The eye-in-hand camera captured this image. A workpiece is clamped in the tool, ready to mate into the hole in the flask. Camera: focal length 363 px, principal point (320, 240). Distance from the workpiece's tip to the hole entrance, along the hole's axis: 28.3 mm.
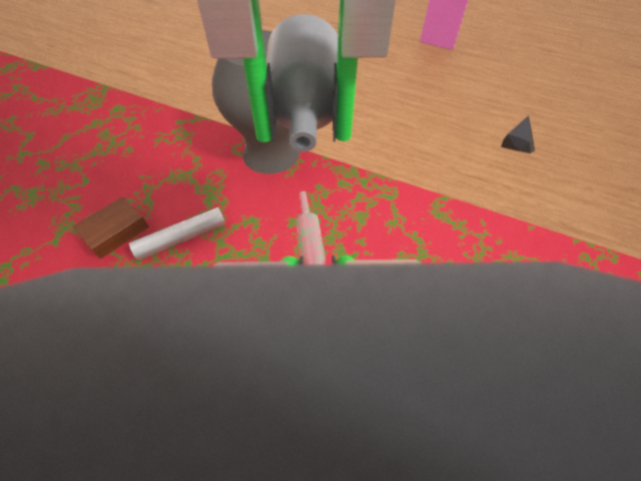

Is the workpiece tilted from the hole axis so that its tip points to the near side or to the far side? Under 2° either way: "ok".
Far side

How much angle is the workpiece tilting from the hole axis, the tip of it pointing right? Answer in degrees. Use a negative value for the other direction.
-7

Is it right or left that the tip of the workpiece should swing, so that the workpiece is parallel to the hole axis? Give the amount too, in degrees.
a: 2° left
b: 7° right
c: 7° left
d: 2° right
b

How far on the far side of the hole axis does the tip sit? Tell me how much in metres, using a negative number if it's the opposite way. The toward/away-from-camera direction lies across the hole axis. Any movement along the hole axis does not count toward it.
0.0058

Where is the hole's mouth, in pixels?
(302, 142)

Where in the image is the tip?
(302, 193)

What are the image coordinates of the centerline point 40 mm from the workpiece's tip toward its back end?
(313, 261)

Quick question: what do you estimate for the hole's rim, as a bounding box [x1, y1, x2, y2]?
[295, 136, 310, 147]

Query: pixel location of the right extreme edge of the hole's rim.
(310, 142)

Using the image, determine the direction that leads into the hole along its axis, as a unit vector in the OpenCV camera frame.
[-0.01, -0.85, 0.52]

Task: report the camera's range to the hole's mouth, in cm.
19.1 cm

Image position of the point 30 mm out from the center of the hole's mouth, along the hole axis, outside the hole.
(301, 188)

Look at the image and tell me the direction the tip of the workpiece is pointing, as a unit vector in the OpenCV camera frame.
[-0.14, -0.78, 0.60]

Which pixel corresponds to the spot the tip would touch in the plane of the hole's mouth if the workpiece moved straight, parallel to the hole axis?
(303, 150)
